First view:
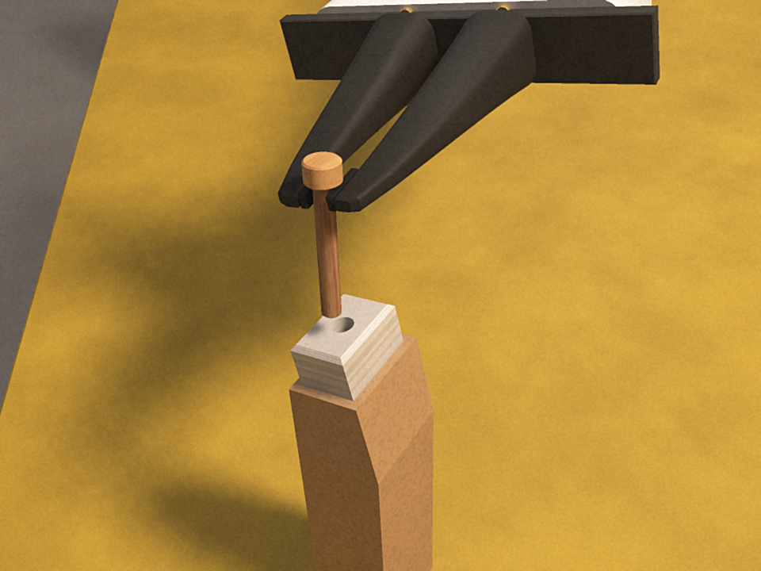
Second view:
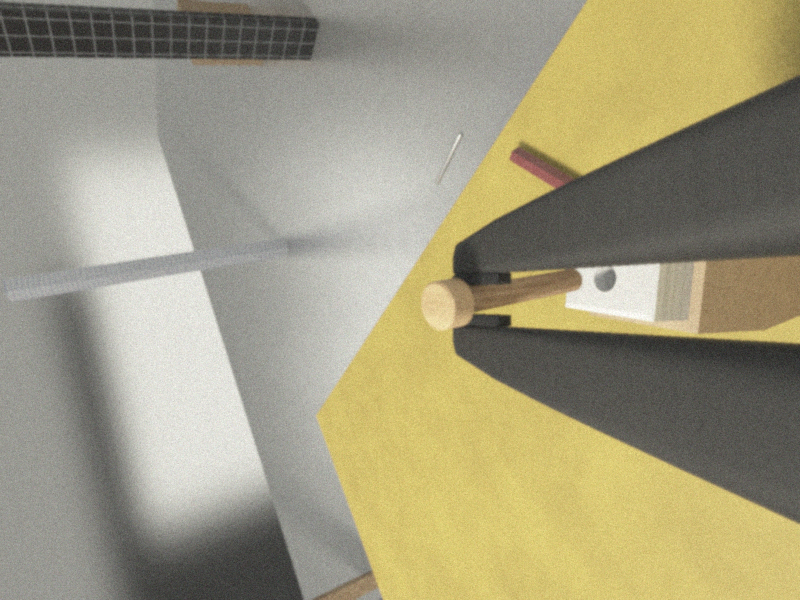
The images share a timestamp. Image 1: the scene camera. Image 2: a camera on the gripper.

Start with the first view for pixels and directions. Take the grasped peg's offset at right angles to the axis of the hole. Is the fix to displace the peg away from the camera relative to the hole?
Yes
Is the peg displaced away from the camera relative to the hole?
No
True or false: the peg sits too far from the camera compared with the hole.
False
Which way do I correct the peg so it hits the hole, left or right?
right
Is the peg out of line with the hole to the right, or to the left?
left
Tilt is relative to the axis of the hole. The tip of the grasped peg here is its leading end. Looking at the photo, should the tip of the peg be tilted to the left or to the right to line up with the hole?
To the right.
